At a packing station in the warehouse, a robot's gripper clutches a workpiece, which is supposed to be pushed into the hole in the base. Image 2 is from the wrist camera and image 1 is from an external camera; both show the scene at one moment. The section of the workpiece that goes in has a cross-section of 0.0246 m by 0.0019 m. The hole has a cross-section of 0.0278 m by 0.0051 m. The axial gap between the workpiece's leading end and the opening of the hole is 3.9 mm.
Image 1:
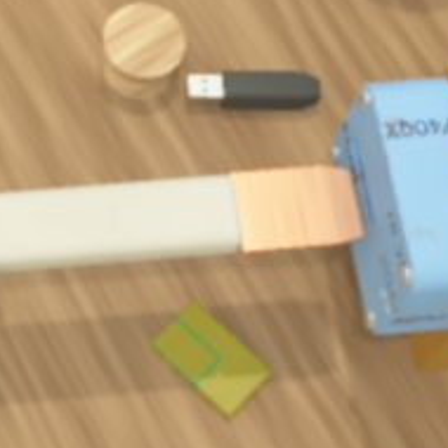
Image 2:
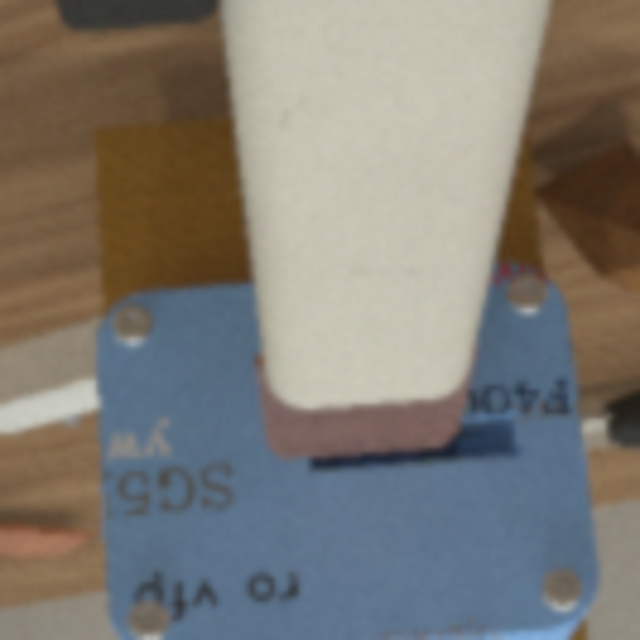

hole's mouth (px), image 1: (362,181)
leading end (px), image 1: (355,203)
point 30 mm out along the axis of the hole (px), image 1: (264,189)
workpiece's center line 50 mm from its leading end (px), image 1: (191,216)
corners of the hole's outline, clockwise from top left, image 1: (354,136), (373,221), (369,227), (350,143)
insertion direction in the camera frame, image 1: [1.00, -0.08, 0.05]
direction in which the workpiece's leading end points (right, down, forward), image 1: [1.00, -0.08, 0.05]
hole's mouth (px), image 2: (412,442)
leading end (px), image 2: (361,450)
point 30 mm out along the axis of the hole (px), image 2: (424,365)
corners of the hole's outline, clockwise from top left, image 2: (309,432), (513,416), (517,452), (311,468)
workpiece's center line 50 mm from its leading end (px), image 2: (367,306)
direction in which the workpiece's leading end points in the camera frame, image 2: [0.02, 0.24, 0.97]
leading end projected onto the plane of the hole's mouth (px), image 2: (360,458)
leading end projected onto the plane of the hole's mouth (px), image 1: (368,202)

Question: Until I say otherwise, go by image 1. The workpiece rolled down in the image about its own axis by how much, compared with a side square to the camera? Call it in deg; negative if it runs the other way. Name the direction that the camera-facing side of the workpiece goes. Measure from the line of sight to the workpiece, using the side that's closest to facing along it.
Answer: -20

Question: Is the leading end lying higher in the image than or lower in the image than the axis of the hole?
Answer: lower

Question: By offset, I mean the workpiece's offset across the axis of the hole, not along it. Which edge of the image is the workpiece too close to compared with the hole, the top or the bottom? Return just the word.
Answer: bottom

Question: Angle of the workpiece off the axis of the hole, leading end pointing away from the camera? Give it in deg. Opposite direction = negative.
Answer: 0

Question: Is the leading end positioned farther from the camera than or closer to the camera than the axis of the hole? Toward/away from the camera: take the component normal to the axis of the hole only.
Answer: closer
